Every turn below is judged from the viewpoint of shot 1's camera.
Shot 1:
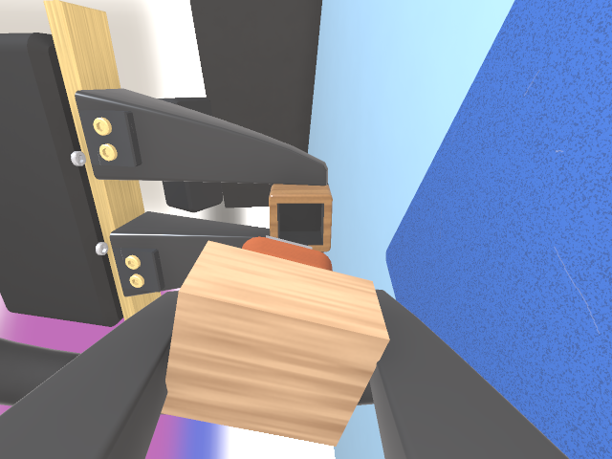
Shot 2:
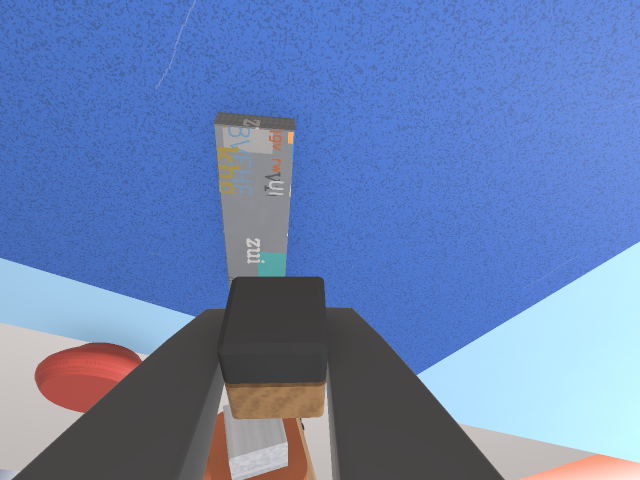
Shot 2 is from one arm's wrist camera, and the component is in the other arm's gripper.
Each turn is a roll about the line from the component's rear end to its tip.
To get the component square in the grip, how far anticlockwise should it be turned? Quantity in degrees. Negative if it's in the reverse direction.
15

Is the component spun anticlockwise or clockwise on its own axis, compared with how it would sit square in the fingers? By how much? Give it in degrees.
15° clockwise
